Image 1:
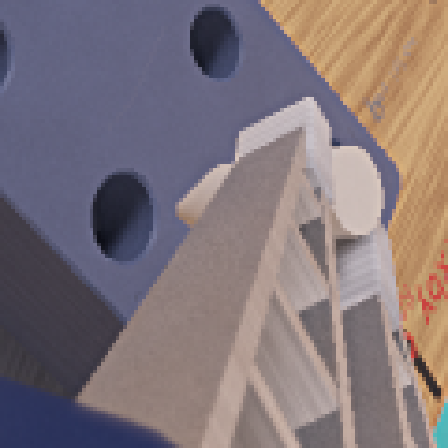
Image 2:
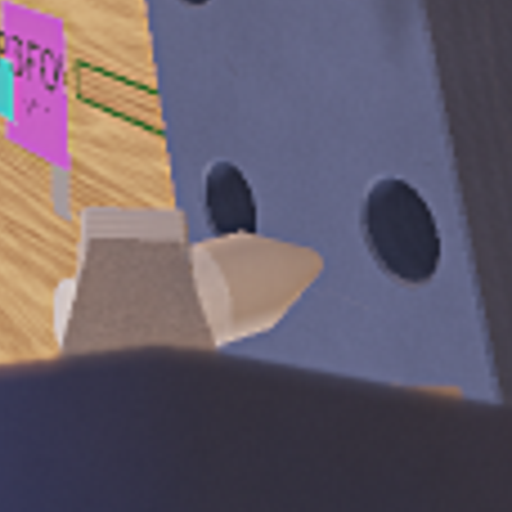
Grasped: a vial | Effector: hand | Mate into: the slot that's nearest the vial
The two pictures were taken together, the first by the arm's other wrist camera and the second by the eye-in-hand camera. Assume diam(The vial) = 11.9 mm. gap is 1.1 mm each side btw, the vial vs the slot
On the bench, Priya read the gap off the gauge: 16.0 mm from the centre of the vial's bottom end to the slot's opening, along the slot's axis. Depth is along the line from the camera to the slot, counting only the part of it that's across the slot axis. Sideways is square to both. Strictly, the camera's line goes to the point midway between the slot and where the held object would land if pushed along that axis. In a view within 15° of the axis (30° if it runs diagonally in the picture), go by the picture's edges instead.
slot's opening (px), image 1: [125, 217]
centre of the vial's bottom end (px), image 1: [183, 210]
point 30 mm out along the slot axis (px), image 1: [246, 202]
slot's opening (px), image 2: [398, 230]
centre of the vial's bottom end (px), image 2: [314, 261]
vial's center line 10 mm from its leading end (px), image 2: [256, 278]
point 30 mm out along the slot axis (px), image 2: [228, 281]
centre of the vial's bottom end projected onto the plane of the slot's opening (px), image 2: [401, 235]
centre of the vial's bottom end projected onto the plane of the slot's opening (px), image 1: [122, 217]
